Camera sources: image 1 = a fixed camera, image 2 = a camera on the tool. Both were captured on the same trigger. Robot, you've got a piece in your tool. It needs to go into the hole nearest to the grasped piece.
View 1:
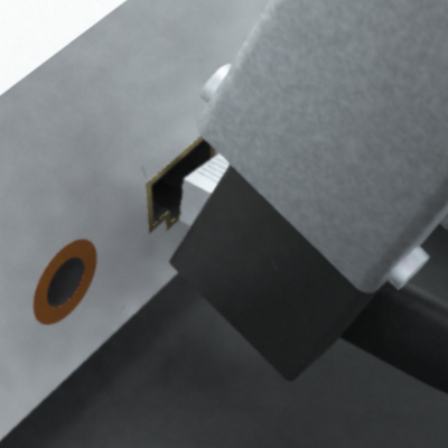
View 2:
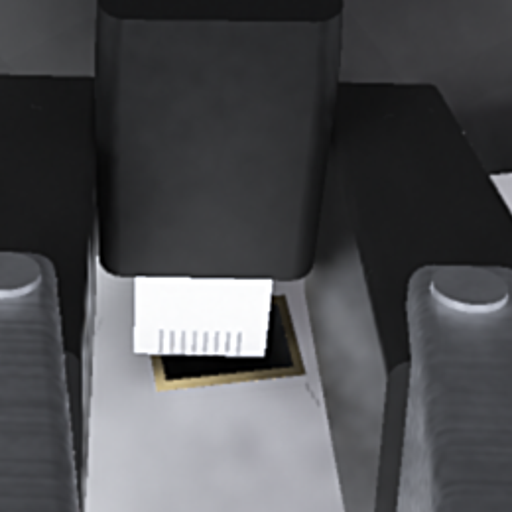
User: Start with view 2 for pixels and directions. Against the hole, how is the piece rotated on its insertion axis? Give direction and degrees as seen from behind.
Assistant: Clockwise 9°
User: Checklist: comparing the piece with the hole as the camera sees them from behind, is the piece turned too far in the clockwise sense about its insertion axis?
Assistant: Yes
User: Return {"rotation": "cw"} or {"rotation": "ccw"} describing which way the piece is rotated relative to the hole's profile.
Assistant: {"rotation": "cw"}
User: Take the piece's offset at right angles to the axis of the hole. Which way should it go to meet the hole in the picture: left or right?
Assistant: Right
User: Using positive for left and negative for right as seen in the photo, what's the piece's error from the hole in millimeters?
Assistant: +2.4 mm
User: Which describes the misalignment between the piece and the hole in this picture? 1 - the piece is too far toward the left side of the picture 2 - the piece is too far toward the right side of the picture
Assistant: 1
